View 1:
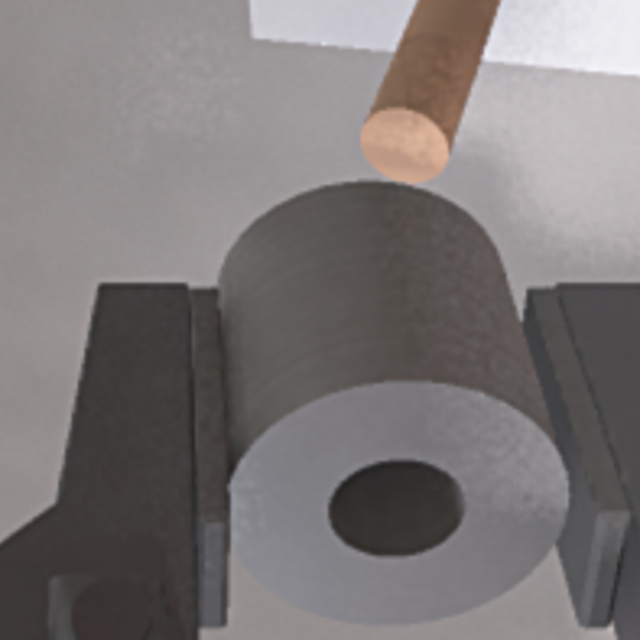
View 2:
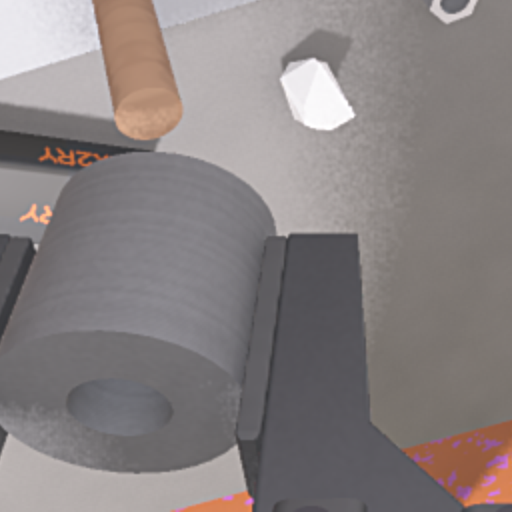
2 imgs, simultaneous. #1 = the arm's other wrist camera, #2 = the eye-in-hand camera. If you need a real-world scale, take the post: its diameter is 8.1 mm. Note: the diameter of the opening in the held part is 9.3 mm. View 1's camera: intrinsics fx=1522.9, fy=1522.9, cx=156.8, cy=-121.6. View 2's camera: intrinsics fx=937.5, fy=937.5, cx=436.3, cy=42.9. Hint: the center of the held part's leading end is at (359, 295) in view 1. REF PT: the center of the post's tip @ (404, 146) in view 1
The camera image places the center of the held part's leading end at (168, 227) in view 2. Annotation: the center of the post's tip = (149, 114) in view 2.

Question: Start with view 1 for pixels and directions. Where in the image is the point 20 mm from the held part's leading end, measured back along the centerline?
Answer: (394, 498)
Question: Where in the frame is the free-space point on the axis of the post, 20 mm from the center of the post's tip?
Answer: (348, 292)
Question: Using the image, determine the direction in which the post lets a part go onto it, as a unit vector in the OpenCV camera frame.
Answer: [0.36, -0.44, 0.83]
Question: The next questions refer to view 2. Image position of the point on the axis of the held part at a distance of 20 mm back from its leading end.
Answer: (122, 398)
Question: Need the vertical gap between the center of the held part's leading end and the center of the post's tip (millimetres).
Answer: 19.7 mm
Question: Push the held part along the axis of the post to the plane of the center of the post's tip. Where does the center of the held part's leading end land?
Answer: (141, 113)
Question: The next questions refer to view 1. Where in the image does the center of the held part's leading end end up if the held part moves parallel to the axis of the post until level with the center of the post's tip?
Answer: (413, 150)
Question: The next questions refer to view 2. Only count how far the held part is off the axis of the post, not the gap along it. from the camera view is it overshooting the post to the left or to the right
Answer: to the left
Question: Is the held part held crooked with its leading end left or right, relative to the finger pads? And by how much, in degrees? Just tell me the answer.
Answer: 0°
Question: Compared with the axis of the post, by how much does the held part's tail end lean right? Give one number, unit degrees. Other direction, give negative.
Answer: -21
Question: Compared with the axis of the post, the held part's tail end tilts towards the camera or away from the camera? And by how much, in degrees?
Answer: away, 1°
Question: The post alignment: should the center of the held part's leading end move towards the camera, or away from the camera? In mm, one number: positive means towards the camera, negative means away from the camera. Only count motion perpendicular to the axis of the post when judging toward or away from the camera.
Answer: -0.3
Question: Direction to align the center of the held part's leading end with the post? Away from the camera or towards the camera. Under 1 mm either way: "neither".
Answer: neither
